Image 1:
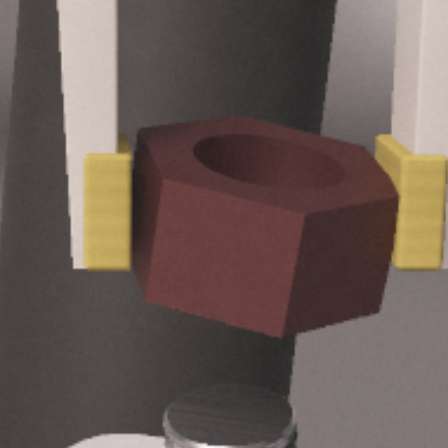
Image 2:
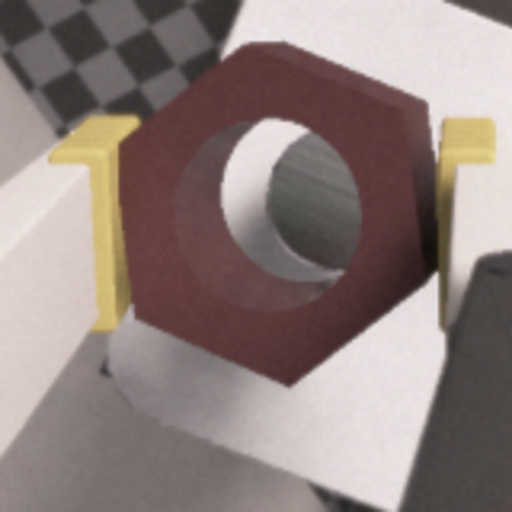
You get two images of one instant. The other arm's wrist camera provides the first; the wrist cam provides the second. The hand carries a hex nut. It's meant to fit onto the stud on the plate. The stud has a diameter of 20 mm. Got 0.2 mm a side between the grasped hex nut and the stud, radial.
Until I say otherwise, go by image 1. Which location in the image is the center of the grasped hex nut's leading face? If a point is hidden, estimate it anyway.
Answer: [248, 279]
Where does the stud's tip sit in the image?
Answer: [230, 413]
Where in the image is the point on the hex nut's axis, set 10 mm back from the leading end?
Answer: [260, 210]
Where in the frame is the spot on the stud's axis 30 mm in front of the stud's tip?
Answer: [224, 222]
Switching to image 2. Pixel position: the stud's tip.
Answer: [337, 199]
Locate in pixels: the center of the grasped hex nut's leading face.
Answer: [305, 195]
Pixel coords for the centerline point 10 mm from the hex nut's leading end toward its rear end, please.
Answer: [283, 206]
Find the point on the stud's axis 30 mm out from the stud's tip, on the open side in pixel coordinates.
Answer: [327, 221]
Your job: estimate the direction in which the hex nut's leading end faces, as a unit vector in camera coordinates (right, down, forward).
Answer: [0.12, -0.01, 0.99]
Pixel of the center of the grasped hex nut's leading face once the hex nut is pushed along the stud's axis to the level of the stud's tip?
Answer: [316, 182]
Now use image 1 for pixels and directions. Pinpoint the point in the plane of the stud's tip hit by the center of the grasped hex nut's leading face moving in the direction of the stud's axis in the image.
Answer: [251, 420]
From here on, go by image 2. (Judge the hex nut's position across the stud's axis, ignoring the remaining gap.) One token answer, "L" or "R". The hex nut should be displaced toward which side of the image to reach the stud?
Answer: R
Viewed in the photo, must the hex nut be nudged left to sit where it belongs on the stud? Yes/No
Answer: No
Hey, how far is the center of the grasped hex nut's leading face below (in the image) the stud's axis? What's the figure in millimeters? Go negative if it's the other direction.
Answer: -2.3
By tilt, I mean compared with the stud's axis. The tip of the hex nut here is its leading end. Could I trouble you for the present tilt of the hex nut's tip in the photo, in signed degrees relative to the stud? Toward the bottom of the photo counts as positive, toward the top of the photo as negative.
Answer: -3°
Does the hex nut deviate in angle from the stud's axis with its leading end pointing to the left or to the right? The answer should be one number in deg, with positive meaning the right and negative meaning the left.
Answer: 11
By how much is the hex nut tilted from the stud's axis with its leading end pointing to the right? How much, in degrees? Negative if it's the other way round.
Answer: 11
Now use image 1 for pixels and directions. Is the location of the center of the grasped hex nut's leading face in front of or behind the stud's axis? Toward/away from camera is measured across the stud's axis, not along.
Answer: In front
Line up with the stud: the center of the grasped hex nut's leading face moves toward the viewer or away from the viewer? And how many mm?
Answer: 2.1 mm away
